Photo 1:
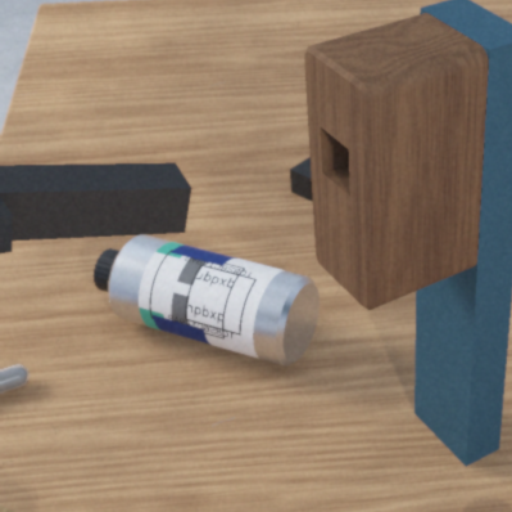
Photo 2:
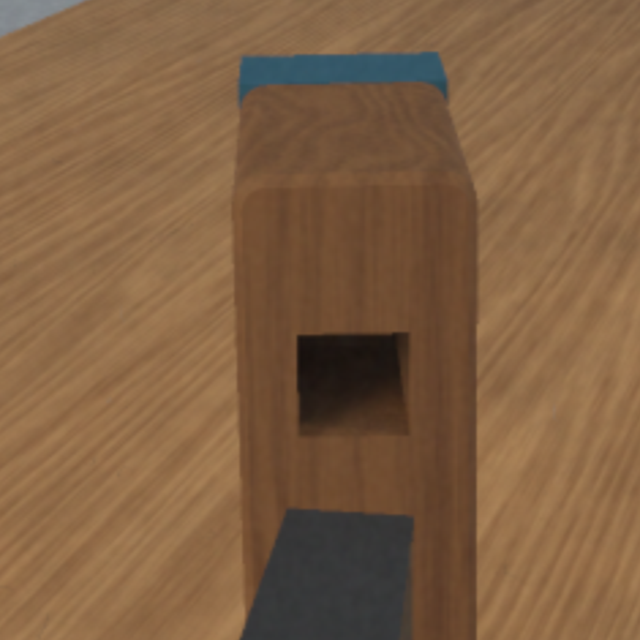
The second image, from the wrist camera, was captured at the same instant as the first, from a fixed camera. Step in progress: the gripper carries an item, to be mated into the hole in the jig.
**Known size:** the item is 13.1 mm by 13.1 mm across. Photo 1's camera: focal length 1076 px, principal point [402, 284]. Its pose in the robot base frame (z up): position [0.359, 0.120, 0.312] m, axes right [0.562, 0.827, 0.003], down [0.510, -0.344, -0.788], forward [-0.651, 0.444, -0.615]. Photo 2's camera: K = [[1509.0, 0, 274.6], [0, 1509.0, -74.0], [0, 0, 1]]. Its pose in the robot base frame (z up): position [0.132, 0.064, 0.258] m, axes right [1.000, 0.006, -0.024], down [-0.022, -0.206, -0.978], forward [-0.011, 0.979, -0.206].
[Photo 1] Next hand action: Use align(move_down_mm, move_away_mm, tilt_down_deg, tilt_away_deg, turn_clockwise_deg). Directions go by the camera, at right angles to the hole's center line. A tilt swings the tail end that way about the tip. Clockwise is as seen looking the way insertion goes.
align(4.0, -0.2, 16, 3, -1)

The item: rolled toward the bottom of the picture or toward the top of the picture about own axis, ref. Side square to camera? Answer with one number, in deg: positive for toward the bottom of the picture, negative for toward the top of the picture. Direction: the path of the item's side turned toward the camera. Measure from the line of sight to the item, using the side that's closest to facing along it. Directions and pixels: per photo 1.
30.4
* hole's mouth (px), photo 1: [335, 161]
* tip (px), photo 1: [180, 197]
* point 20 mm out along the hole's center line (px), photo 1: [270, 183]
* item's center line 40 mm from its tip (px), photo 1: [17, 202]
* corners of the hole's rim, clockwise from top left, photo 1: [320, 126], [348, 149], [350, 196], [322, 172]
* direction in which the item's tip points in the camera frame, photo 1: [0.86, -0.07, 0.51]
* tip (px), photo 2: [349, 576]
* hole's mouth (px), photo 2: [353, 385]
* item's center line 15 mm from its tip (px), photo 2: [336, 637]
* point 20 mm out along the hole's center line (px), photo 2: [361, 469]
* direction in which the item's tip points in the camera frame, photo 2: [0.13, 0.05, 0.99]
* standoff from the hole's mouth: 4.47 cm
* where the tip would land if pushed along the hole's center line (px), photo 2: [334, 363]
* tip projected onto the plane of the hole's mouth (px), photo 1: [330, 147]

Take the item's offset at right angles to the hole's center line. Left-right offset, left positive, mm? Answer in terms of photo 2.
2.2 mm
